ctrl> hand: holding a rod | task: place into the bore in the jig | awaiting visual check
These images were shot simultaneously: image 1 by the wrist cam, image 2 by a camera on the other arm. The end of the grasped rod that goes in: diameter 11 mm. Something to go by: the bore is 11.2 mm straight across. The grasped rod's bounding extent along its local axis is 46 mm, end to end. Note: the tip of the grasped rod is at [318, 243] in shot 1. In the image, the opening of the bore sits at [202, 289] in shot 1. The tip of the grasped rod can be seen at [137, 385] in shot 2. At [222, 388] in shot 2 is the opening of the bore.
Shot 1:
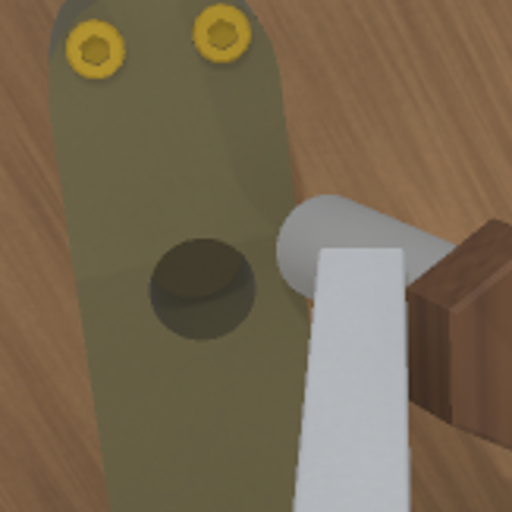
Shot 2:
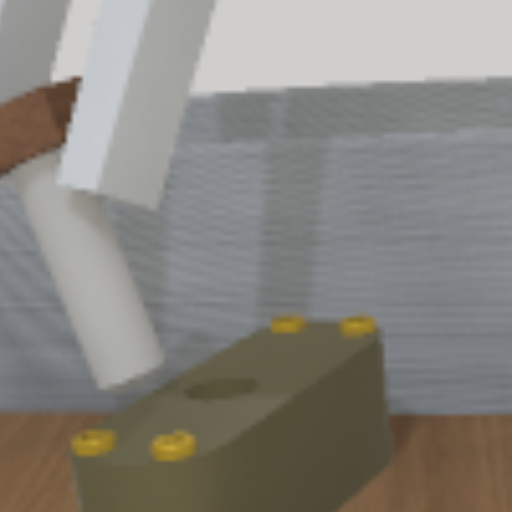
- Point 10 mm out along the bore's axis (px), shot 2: [214, 324]
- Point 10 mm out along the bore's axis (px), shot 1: [209, 317]
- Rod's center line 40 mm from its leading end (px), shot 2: [37, 139]
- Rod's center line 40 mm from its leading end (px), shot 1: [507, 335]
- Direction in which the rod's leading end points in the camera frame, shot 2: [0.35, 0.90, 0.28]
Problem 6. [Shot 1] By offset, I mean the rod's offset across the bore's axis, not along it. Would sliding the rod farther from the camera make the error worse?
No
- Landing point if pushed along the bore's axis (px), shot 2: [138, 393]
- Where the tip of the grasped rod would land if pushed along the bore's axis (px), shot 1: [316, 240]
